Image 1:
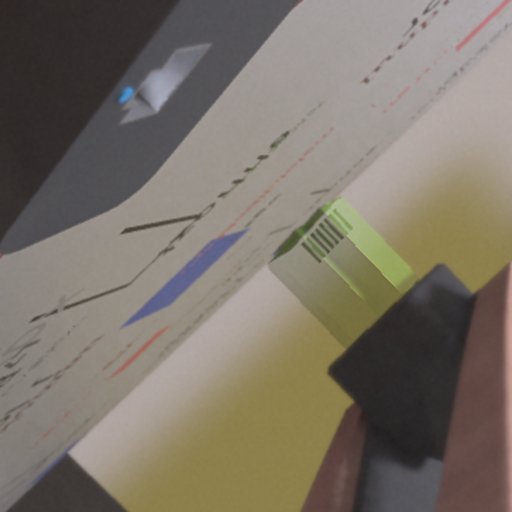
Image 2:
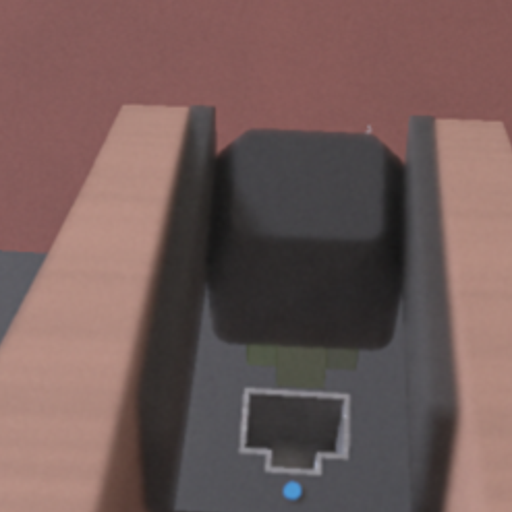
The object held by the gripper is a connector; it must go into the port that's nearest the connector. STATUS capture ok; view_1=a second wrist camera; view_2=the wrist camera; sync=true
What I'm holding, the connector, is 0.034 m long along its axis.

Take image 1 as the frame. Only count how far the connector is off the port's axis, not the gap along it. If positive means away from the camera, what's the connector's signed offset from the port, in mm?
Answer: -1.0 mm
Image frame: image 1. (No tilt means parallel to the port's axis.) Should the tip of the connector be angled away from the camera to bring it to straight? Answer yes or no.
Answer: no
